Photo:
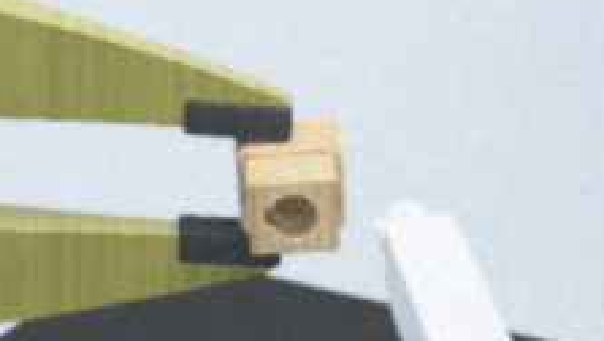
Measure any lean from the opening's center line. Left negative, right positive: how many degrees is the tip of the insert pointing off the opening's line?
-5°

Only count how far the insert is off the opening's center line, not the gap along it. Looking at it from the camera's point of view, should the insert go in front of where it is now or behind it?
behind

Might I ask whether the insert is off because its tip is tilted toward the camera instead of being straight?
Yes

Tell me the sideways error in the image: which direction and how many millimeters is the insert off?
Right, 15.2 mm

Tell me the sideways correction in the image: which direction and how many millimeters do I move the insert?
Left, 15.2 mm

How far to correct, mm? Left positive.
15.2 mm
